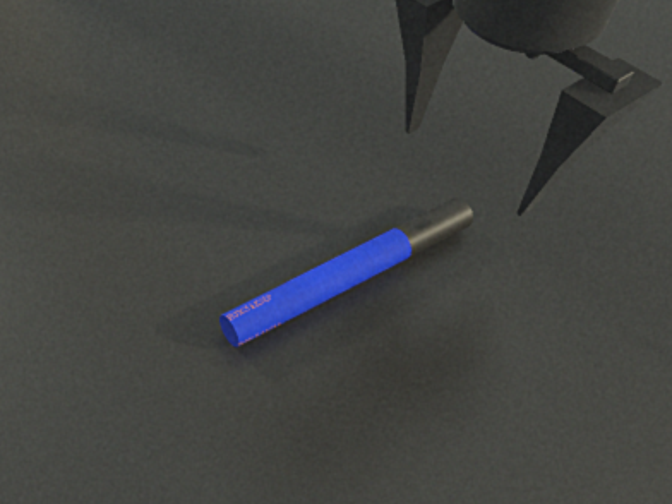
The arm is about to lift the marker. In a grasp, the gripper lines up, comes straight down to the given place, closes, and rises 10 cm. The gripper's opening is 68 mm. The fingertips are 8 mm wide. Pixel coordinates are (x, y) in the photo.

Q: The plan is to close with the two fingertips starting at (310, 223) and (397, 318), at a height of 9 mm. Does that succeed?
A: Yes.
